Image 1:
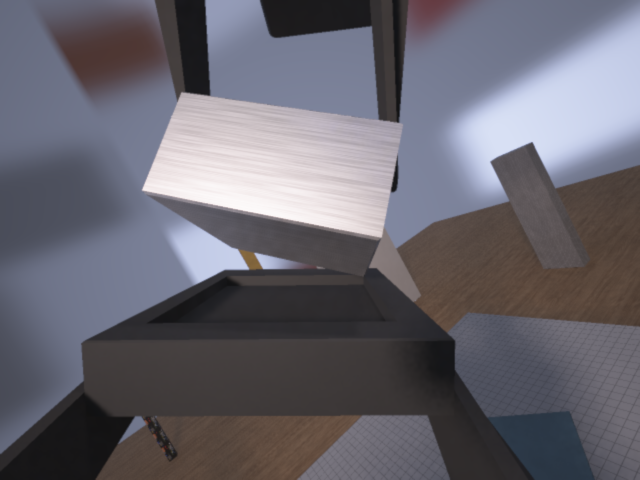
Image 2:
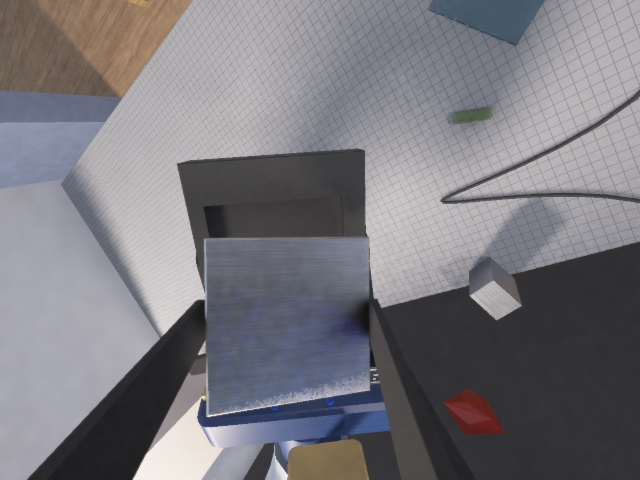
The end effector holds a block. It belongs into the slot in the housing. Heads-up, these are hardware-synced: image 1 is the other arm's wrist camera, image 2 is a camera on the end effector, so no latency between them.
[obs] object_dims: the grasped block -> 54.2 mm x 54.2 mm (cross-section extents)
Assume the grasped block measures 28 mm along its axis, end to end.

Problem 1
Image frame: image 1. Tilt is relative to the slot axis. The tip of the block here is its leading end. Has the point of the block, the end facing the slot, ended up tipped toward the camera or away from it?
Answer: Toward the camera
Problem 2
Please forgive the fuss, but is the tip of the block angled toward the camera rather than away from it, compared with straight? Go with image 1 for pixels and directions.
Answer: Yes
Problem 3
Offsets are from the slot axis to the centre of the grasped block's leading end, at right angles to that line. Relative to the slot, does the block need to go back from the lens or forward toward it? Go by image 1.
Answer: Back from the lens, 9 mm.
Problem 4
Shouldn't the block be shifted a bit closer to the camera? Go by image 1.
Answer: No
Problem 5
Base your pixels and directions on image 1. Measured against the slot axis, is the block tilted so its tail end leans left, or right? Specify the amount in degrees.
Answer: 15.9° right
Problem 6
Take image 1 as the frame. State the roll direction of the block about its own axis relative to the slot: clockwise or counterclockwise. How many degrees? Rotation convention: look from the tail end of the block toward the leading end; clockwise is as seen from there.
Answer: 6.3° clockwise
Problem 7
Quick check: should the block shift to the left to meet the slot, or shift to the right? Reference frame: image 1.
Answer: It should shift to the right.
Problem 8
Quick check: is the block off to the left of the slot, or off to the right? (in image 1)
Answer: It's off to the left.
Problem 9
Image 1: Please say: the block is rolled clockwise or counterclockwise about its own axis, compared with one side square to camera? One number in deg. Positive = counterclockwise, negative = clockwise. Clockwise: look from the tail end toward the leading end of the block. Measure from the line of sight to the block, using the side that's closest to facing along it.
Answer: -15.4
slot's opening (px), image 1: (286, 291)
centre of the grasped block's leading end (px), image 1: (281, 245)
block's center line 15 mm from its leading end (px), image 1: (293, 199)
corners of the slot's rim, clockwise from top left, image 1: (146, 323), (227, 276), (363, 274), (397, 321)
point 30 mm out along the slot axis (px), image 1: (284, 202)
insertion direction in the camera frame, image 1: [0.01, 1.00, 0.07]
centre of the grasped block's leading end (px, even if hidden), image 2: (281, 302)
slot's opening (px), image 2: (281, 265)
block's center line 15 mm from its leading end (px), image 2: (287, 311)
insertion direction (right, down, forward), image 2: [-0.06, -0.34, 0.94]
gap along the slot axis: 0.016 m
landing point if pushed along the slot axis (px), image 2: (283, 283)
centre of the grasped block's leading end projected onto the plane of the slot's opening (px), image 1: (282, 299)
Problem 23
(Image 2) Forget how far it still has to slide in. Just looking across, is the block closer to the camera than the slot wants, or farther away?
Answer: farther away
